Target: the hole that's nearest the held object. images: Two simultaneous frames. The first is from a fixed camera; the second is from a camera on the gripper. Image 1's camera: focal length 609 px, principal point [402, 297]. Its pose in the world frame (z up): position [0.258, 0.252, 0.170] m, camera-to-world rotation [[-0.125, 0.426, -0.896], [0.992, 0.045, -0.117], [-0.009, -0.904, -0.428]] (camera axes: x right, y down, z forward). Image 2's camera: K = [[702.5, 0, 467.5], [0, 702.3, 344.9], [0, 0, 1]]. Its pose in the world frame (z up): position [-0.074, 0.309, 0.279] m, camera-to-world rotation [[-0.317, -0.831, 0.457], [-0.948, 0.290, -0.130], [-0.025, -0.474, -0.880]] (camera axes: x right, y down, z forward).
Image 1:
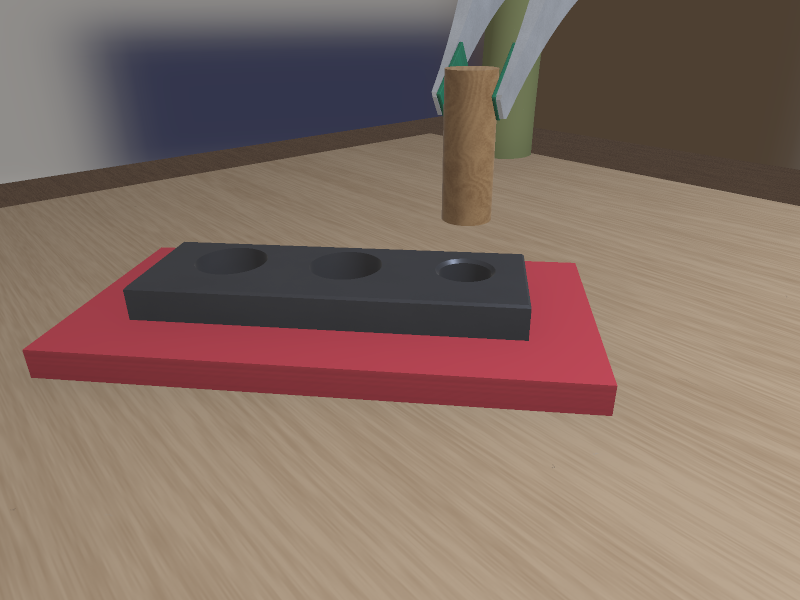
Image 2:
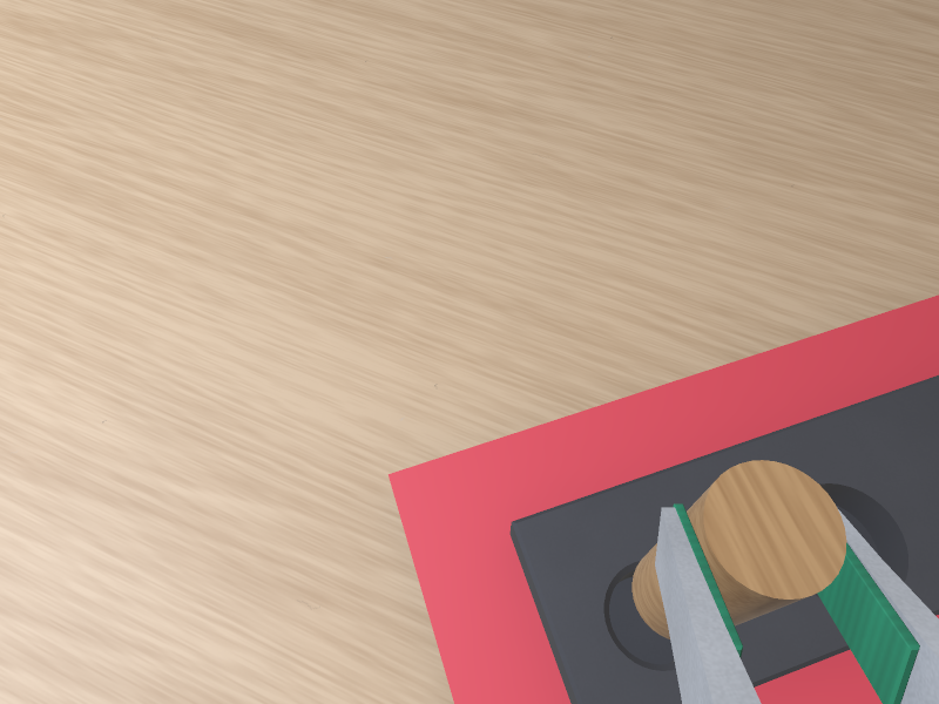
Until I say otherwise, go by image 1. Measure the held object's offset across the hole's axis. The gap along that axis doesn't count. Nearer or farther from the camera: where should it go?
farther

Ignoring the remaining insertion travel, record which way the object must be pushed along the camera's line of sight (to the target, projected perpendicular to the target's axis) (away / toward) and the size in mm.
Away, 1.6 mm

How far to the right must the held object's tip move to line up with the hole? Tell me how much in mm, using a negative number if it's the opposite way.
+0.6
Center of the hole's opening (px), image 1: [465, 269]
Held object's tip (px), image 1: [466, 218]
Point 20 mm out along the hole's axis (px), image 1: [466, 236]
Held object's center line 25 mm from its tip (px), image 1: [467, 172]
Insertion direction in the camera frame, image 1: [0.01, 0.90, 0.43]
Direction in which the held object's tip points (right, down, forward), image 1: [0.01, 0.90, 0.43]
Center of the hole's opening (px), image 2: [656, 613]
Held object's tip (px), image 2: [678, 592]
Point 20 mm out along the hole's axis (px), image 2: [670, 604]
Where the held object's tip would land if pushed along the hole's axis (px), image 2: [656, 607]
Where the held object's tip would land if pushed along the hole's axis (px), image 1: [464, 270]
